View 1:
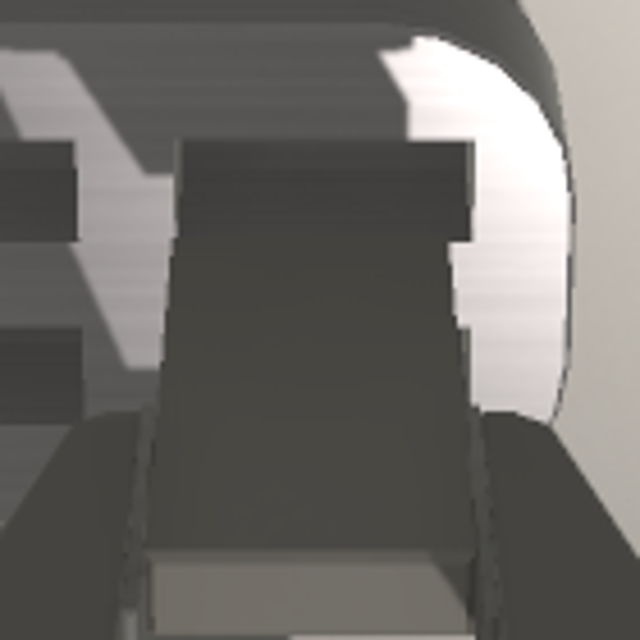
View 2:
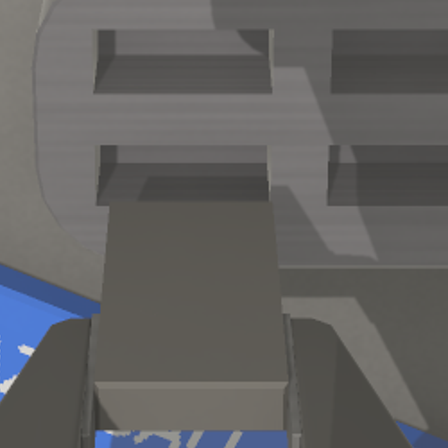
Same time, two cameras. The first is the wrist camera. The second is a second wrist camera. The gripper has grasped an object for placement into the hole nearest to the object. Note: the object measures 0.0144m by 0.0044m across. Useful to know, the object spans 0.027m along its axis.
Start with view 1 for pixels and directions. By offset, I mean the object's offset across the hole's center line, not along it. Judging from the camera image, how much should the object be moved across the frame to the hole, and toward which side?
0.8 mm toward the right
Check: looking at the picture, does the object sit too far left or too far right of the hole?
Too far left
